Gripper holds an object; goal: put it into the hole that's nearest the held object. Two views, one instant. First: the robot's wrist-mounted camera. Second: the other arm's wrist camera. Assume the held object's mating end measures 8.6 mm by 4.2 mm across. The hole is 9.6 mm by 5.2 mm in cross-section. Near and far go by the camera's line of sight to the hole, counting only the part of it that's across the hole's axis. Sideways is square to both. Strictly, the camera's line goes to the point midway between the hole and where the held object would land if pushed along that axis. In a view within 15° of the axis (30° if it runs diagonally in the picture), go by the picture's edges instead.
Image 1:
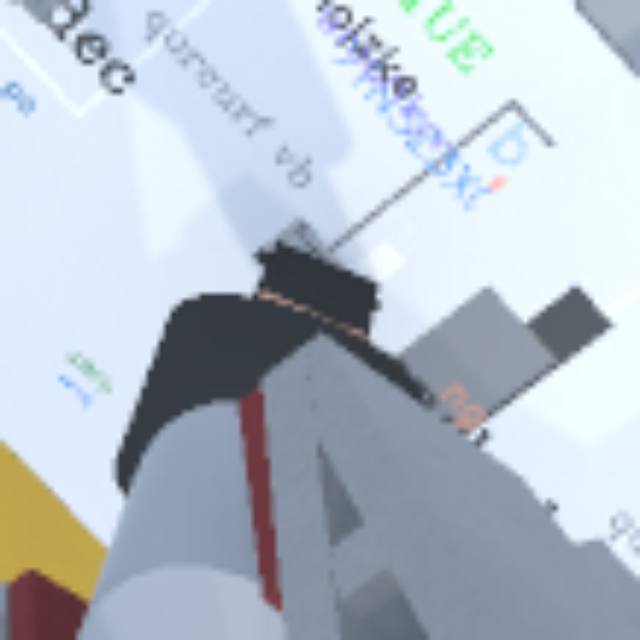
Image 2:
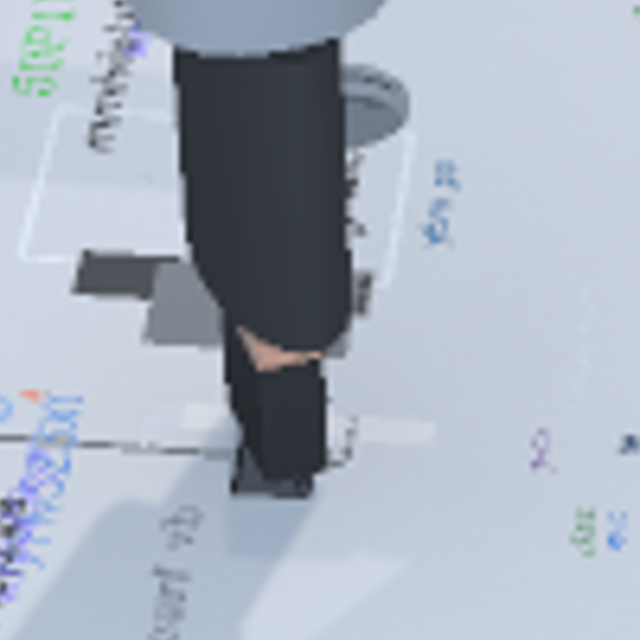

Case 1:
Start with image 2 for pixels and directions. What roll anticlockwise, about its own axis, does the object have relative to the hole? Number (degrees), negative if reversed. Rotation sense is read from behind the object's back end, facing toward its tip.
24
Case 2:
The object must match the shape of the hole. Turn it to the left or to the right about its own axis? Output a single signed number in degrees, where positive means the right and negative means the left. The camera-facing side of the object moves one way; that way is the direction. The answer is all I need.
-24
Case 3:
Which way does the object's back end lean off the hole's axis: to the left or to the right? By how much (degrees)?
1° left
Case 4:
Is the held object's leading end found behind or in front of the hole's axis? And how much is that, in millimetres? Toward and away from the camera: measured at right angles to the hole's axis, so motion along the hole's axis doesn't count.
0.1 mm behind
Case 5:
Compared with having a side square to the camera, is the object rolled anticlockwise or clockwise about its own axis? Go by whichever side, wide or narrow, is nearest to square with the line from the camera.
anticlockwise
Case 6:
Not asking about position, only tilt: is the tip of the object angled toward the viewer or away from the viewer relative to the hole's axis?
toward
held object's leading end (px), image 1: (318, 282)
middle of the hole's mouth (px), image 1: (317, 280)
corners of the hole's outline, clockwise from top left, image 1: (252, 255), (299, 216), (382, 305), (334, 343)
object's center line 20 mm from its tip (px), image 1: (289, 404)
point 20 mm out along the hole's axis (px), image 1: (269, 393)
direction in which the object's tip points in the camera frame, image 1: [0.11, -0.34, 0.93]
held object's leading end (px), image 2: (277, 439)
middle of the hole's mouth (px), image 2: (279, 445)
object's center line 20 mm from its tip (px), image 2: (263, 185)
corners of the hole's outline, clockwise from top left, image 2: (248, 391), (328, 397), (310, 500), (228, 494)
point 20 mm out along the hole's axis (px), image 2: (272, 205)
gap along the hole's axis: 0.4 mm
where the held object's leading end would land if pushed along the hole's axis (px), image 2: (277, 444)
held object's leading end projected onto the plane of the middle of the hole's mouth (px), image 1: (318, 280)
